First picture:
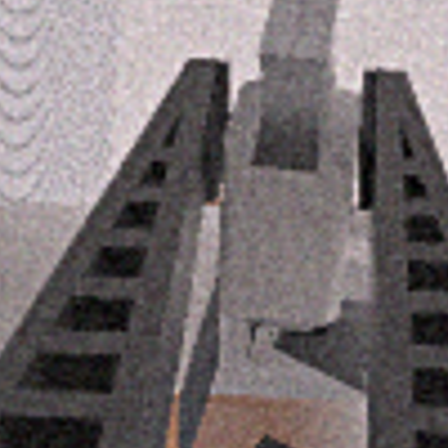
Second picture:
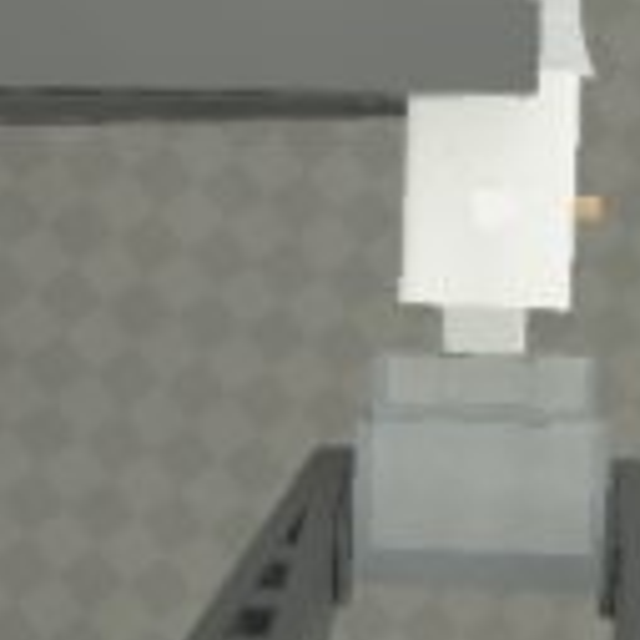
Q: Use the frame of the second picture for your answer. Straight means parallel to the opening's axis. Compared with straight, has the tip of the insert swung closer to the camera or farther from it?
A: farther
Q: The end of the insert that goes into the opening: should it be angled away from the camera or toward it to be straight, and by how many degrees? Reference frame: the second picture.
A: Toward the camera, 2°
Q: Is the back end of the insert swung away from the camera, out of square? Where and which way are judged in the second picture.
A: No
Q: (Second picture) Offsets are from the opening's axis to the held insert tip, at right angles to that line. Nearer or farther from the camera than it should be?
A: farther
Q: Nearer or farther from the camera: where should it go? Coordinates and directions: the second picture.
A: nearer
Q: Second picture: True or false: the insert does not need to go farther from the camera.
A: True
